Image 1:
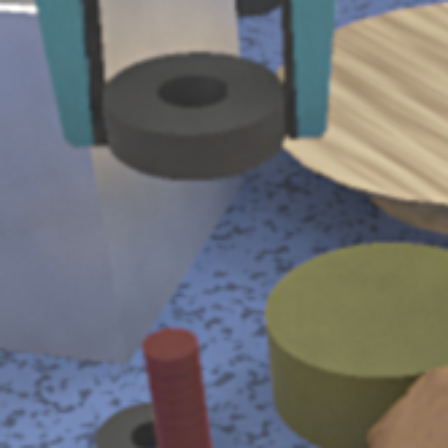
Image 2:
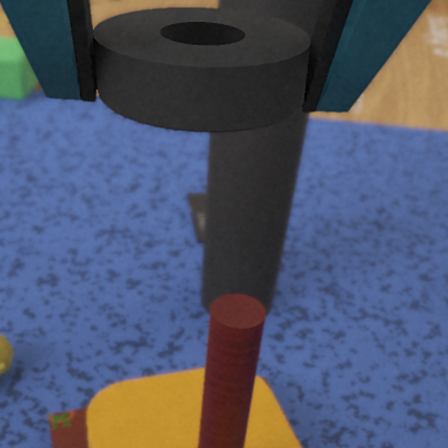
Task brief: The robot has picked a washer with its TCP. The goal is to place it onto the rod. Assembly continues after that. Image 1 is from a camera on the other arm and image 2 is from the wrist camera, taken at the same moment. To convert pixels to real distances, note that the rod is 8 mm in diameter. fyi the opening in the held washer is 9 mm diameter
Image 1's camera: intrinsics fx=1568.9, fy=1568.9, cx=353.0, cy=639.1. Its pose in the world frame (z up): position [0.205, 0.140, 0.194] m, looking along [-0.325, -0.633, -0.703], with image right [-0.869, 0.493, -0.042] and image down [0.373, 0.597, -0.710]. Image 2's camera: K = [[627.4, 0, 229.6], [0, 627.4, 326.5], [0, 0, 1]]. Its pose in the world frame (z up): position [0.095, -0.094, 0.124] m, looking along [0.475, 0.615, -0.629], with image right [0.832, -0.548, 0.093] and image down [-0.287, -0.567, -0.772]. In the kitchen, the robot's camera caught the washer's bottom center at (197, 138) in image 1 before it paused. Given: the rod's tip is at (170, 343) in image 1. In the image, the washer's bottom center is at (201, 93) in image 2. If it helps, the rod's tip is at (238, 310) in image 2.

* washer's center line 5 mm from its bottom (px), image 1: (194, 101)
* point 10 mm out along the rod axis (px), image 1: (161, 281)
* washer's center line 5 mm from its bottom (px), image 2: (202, 45)
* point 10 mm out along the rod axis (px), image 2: (245, 251)
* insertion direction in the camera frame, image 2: [-0.09, 0.77, 0.63]
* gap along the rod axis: 30.5 mm
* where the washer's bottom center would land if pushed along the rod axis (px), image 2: (187, 310)
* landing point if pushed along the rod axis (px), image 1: (221, 340)

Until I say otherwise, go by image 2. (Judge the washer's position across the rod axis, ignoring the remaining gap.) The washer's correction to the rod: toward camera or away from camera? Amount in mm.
Away from camera, 1.0 mm.

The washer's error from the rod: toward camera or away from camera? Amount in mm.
Toward camera, 1.0 mm.

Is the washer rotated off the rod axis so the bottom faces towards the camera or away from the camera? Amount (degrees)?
0°

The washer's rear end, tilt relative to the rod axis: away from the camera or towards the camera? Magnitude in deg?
0°

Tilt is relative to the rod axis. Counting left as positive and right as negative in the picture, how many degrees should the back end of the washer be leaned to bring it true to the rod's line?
-3°

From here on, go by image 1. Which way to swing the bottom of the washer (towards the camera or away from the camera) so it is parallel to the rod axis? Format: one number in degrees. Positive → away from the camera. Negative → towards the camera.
0

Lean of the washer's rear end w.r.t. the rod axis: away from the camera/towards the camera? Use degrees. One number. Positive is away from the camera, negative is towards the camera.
0
